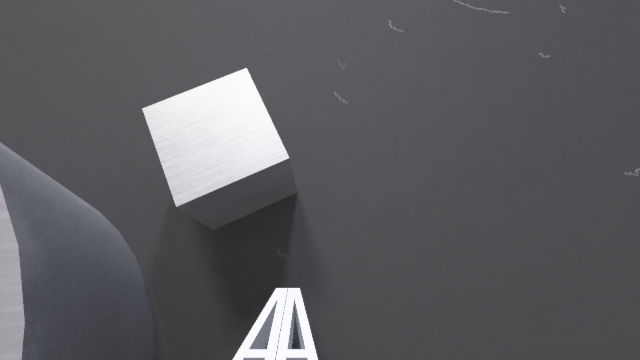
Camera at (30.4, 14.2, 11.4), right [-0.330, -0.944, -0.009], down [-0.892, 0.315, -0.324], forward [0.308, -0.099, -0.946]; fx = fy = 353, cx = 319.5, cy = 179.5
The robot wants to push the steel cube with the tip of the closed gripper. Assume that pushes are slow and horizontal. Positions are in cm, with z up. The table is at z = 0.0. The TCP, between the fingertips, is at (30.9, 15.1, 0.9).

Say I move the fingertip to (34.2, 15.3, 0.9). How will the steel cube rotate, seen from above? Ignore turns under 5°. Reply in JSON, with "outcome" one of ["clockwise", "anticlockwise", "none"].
{"outcome": "none"}

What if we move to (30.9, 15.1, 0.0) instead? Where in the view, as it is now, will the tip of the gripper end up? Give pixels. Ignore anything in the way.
(290, 294)
